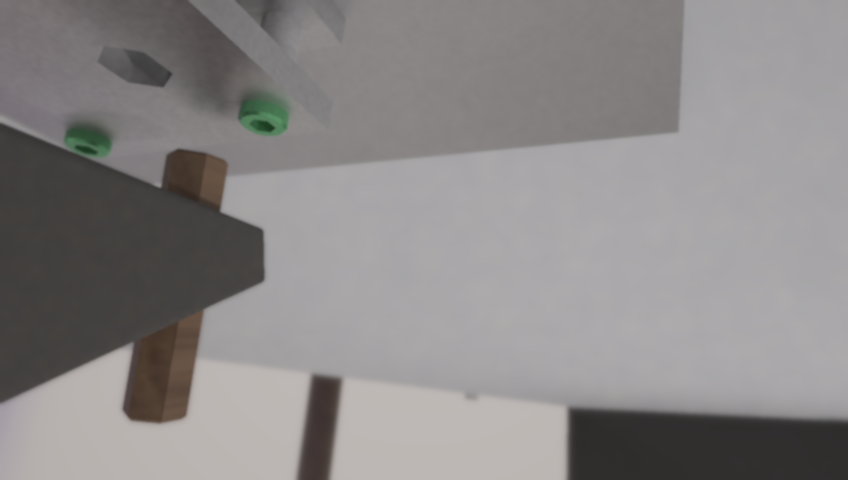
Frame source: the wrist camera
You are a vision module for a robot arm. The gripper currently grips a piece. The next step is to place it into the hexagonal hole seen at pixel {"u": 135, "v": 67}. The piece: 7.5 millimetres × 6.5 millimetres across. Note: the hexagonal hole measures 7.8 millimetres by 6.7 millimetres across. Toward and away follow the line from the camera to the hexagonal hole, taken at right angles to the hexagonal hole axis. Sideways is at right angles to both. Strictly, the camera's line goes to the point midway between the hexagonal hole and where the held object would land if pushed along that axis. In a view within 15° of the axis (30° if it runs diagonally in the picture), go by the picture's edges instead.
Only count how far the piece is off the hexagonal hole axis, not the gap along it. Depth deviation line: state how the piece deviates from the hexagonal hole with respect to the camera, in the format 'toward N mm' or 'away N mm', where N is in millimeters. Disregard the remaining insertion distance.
away 8.8 mm
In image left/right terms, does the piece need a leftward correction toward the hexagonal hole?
Yes
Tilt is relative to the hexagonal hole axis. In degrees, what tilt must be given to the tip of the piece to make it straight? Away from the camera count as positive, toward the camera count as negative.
+11.7°
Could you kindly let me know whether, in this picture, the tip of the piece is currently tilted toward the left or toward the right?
The tip is tilted toward the left.
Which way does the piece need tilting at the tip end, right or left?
Right
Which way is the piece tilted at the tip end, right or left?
Left
